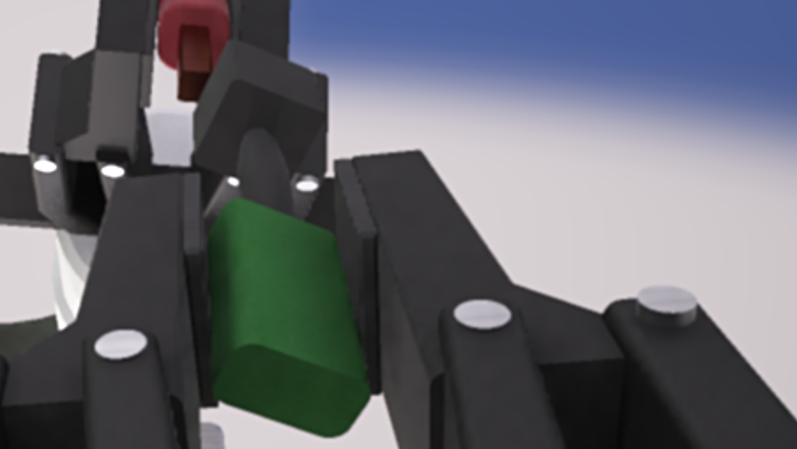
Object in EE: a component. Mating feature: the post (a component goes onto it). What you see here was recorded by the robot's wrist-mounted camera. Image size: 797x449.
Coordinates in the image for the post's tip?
[194, 87]
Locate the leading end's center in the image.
[252, 94]
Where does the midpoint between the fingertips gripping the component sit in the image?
[271, 240]
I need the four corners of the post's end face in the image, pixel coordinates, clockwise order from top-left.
[179, 69], [213, 72], [210, 104], [176, 101]
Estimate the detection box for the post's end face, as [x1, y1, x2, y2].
[176, 69, 213, 104]
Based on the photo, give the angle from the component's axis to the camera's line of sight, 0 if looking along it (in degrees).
25
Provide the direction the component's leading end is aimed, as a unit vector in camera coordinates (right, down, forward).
[0.05, -0.54, 0.84]
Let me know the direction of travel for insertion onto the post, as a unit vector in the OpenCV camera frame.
[0.04, -0.51, 0.86]
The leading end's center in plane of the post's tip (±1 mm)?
yes
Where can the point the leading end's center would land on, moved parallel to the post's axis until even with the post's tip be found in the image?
[252, 92]
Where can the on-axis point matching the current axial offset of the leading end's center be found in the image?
[195, 88]
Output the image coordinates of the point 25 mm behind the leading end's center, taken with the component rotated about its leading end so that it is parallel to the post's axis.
[263, 161]
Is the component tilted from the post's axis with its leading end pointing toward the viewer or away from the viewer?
toward
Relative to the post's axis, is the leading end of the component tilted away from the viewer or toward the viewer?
toward
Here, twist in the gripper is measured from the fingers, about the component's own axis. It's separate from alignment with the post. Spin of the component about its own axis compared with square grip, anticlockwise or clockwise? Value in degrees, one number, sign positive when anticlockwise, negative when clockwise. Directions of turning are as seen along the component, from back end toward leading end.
-29
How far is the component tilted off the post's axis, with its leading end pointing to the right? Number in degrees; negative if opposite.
0
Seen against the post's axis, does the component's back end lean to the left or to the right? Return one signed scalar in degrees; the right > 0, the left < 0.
0
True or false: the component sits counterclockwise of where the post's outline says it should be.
False.
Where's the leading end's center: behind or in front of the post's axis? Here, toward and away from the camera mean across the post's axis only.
behind
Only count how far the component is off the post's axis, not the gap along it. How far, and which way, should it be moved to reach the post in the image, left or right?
9.3 mm left
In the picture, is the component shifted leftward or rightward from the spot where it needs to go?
It's shifted rightward.
